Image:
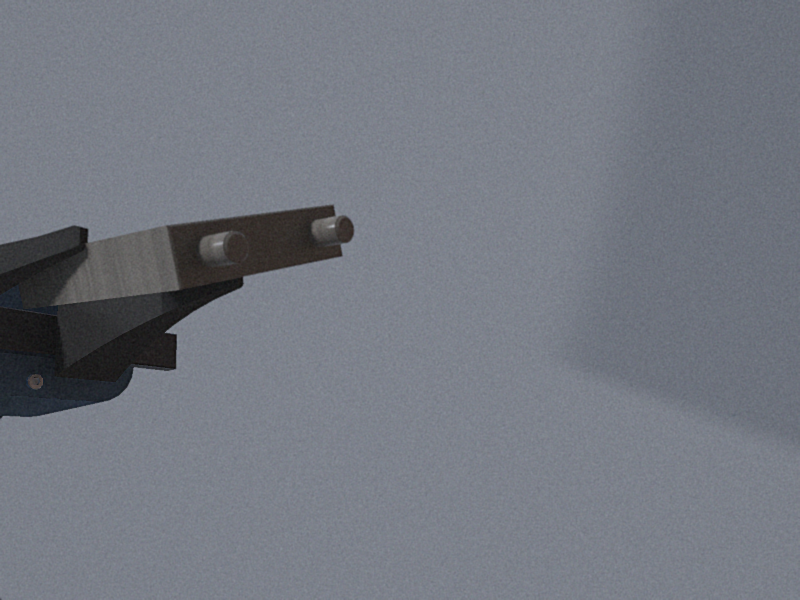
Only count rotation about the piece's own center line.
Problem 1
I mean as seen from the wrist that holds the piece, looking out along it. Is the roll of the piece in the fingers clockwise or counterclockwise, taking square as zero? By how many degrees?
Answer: Clockwise, 20.0°
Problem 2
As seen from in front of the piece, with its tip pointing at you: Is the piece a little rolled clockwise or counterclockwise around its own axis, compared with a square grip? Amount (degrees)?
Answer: Counterclockwise, 20.0°
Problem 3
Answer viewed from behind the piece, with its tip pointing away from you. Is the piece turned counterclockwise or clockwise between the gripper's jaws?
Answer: Clockwise
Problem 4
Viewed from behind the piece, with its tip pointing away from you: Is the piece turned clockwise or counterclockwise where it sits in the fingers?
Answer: Clockwise
